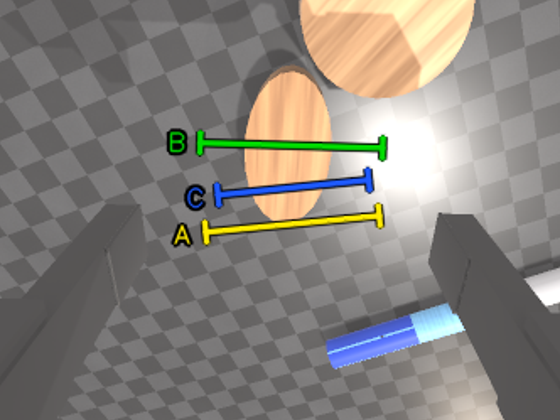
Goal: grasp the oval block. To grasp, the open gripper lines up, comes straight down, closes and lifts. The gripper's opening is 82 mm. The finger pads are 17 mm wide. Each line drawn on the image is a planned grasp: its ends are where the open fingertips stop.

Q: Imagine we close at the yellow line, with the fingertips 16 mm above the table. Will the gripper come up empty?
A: Yes.
